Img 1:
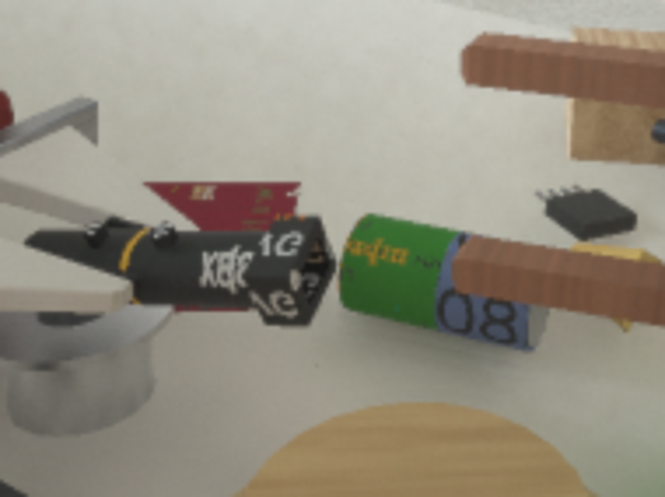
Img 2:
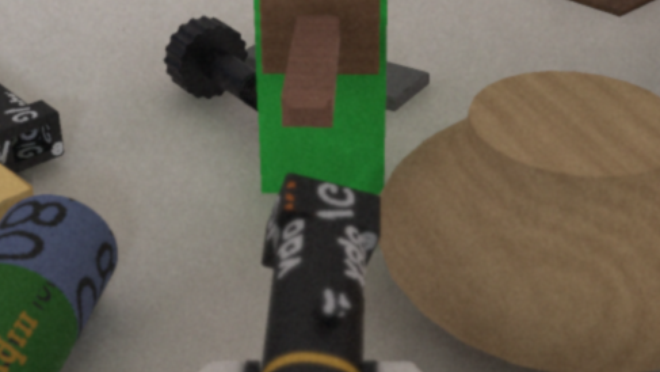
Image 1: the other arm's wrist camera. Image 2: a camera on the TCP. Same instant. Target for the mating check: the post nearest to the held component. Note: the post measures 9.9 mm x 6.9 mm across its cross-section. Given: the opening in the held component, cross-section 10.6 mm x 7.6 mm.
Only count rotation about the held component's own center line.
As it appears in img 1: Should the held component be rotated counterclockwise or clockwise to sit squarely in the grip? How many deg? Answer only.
18 degrees clockwise
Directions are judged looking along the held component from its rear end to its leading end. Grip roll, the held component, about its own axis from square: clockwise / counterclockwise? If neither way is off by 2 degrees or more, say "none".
Clockwise
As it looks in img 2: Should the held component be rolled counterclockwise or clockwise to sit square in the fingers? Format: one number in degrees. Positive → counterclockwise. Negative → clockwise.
+18
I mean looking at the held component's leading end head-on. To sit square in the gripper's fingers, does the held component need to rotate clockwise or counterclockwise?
Clockwise
